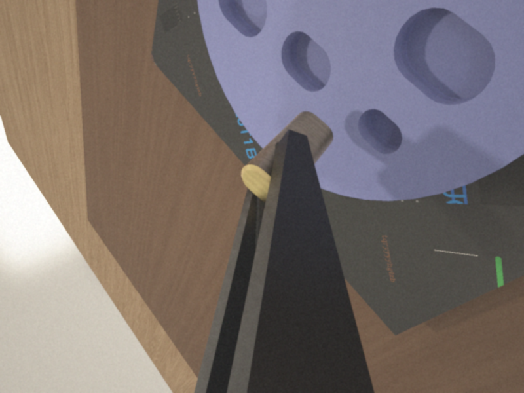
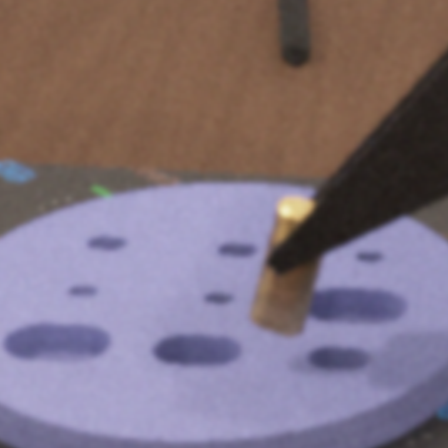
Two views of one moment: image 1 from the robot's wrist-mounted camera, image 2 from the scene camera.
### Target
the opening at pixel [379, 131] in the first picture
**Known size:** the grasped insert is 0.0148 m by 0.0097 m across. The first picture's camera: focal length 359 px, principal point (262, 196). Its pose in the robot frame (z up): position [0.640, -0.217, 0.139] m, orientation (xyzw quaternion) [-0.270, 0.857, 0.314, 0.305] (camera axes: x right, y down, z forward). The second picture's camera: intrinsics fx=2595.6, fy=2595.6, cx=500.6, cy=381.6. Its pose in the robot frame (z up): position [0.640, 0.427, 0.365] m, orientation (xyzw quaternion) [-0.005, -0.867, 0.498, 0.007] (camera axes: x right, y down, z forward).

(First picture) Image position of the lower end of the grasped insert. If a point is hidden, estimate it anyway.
(315, 128)
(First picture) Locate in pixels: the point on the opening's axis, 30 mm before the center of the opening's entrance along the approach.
(326, 159)
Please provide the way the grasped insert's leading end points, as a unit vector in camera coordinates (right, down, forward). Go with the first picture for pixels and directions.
[0.51, -0.58, 0.64]
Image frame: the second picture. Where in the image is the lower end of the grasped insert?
(275, 325)
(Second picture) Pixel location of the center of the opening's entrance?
(338, 357)
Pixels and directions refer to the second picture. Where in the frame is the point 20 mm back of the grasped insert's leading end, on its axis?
(293, 260)
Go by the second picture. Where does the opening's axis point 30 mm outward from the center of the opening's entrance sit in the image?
(335, 255)
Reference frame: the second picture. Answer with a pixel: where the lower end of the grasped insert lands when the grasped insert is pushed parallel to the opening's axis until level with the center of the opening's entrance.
(277, 369)
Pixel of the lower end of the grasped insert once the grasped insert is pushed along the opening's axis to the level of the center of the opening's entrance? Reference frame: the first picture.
(336, 118)
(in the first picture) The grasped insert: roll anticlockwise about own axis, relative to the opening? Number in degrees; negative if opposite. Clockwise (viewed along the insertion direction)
-7.0
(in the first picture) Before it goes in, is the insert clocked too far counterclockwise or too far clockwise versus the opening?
clockwise
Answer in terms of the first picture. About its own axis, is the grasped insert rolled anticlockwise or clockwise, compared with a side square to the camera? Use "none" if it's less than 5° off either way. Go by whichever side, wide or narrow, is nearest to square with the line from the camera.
none
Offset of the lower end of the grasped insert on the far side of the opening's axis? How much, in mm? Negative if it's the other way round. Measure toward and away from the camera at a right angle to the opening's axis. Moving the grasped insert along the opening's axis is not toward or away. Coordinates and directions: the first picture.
13.2
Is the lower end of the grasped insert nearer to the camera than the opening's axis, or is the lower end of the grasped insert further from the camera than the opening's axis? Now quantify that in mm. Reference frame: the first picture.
13.2 mm further
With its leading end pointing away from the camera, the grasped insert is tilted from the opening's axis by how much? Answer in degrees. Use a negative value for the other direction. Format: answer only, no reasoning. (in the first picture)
4.5
